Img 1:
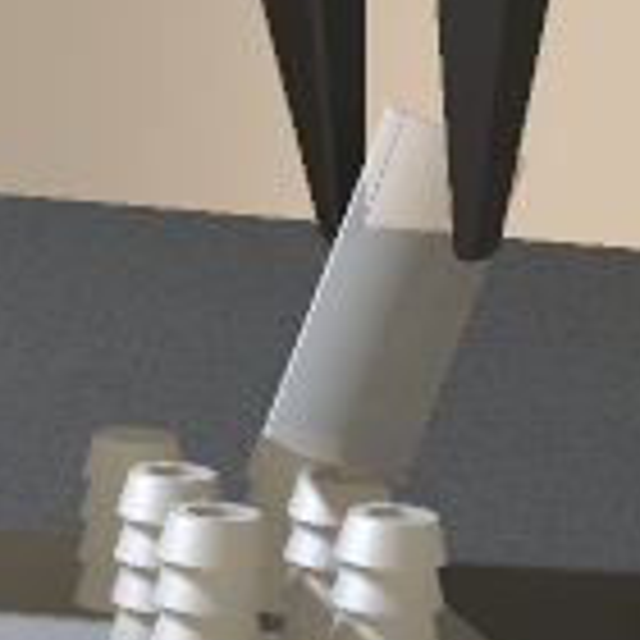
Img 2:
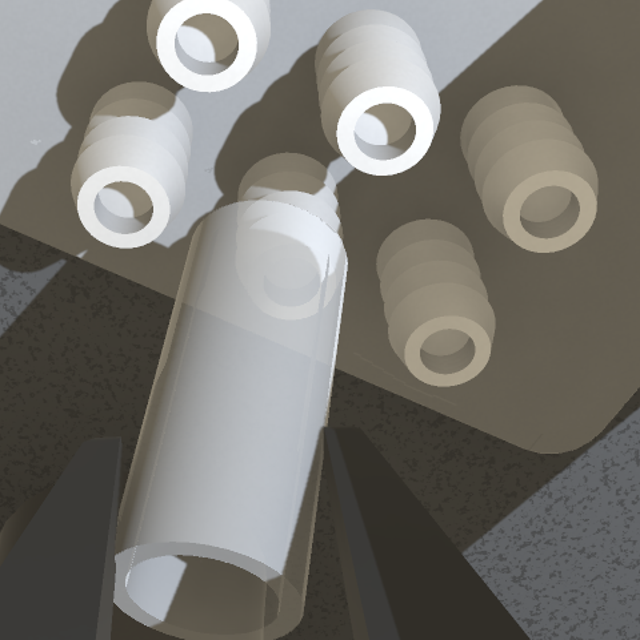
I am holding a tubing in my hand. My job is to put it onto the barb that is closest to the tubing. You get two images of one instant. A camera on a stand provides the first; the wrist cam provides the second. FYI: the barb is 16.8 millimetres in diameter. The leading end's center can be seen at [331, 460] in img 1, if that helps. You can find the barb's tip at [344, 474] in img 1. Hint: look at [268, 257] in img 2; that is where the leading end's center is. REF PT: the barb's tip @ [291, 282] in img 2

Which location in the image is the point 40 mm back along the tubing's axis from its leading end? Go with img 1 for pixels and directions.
[426, 212]
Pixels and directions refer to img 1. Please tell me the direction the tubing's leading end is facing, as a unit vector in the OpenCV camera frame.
[-0.35, 0.93, 0.13]
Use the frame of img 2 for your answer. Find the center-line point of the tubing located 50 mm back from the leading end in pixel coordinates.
[206, 573]
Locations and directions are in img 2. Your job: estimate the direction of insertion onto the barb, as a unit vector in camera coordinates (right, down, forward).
[0.01, -0.51, 0.86]
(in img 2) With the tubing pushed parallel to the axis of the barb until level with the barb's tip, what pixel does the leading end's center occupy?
[268, 246]
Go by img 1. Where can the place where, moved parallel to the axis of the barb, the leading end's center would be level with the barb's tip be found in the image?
[329, 482]
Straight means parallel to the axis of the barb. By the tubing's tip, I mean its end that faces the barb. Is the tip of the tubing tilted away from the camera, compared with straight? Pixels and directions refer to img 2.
No
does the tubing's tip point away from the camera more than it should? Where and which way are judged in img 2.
no
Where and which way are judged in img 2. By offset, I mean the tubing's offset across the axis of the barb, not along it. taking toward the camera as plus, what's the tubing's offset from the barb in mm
+6 mm
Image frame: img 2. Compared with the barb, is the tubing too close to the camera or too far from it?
Too close
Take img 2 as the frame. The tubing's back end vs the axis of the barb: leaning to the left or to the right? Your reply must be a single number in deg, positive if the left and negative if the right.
+9
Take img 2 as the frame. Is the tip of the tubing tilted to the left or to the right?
The tip is tilted to the right.
